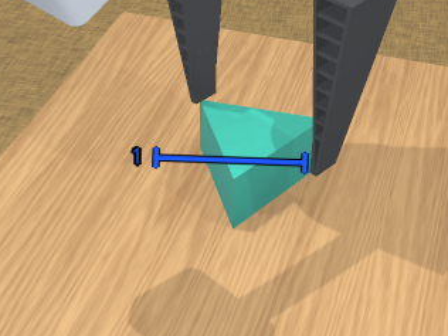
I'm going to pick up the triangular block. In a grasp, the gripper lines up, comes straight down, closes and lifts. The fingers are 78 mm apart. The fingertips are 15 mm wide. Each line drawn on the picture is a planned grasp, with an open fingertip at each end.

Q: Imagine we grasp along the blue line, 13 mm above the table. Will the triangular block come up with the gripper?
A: No.
